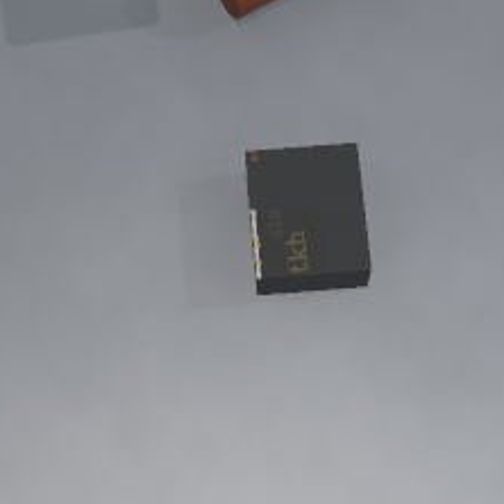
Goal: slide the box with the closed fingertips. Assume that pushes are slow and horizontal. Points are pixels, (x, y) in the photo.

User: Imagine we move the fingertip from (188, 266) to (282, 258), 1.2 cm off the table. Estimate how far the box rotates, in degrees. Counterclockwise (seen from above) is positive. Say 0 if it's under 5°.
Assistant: 20
